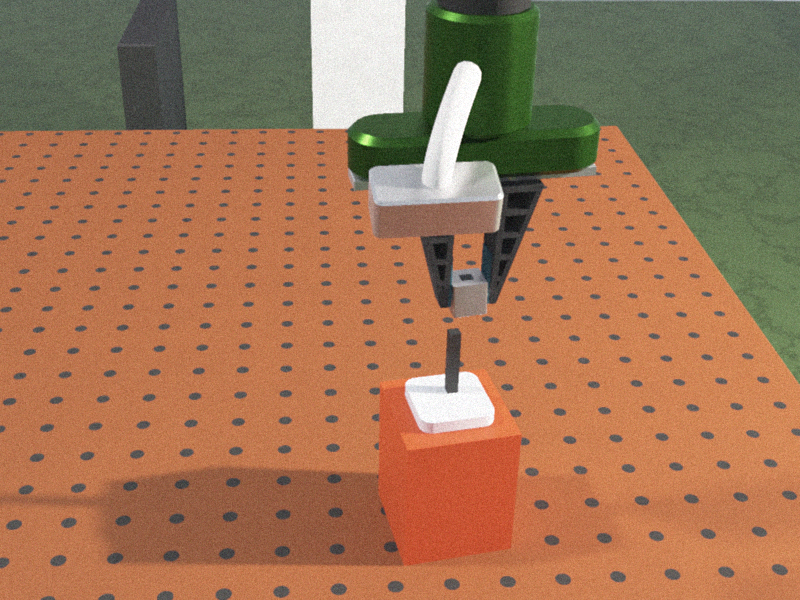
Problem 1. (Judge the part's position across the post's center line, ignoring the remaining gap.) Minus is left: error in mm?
6.0 mm

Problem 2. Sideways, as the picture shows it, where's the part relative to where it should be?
Too far right
